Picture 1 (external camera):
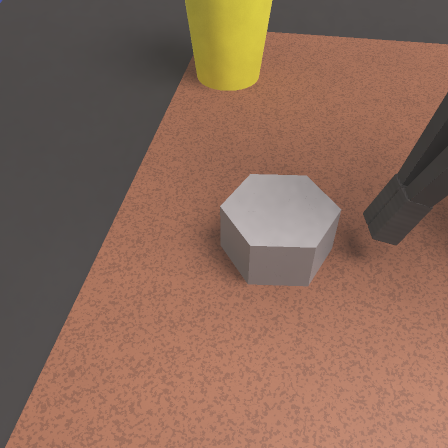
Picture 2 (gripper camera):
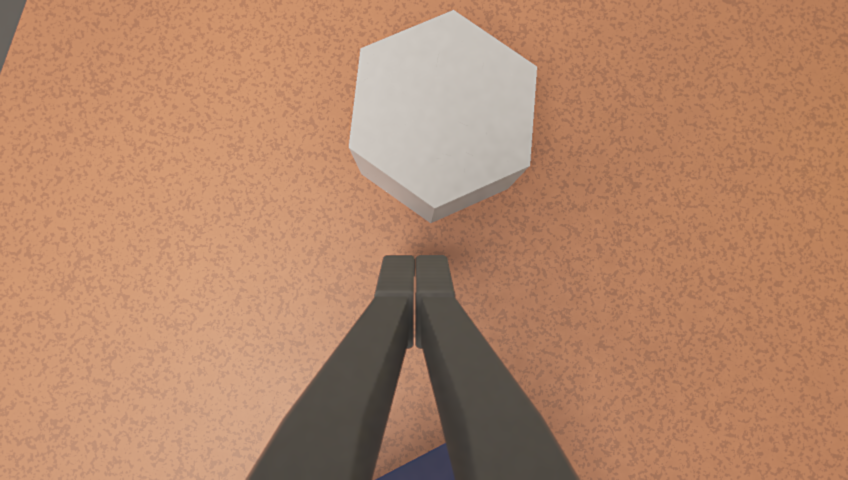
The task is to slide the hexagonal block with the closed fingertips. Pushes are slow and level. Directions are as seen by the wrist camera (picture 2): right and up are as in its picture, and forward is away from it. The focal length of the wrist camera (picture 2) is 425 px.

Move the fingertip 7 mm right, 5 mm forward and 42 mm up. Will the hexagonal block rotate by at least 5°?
No.

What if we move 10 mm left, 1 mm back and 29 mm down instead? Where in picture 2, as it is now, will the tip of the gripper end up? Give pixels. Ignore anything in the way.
(383, 367)

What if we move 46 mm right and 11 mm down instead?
(555, 311)
